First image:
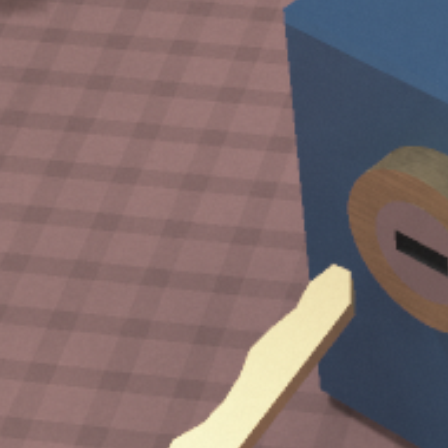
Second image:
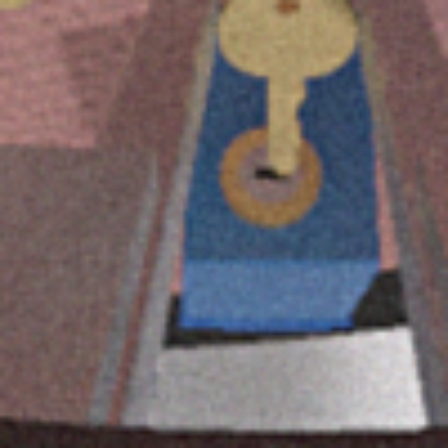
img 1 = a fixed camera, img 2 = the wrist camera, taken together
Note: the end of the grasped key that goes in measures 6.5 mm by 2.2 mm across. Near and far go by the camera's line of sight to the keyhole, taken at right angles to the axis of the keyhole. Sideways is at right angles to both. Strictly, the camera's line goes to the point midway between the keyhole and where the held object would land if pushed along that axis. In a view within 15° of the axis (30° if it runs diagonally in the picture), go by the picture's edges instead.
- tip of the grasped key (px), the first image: (344, 273)
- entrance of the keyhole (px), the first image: (422, 253)
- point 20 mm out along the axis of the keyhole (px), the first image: (289, 363)
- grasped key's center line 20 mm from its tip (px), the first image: (224, 427)
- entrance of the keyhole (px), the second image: (270, 173)
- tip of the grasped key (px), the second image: (287, 170)
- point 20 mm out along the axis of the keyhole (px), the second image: (277, 139)
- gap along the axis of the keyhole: 8.9 mm
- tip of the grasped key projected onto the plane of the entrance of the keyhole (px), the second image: (284, 184)
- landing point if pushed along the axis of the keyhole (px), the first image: (401, 226)

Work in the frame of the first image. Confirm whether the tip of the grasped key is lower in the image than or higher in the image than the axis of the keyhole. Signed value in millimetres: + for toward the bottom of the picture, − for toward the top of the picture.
-3.4

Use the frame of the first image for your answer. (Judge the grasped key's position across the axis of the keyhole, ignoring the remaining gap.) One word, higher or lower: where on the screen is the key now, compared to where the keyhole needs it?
higher

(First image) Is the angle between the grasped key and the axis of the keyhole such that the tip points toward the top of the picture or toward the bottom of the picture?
up

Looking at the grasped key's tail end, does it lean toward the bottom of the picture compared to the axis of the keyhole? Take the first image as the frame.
yes

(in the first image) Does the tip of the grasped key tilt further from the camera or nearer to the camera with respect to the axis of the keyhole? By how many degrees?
nearer, 10°

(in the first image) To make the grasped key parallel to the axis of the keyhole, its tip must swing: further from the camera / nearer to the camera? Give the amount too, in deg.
further, 10°

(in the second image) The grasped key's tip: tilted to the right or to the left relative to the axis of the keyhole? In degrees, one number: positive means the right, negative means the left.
6
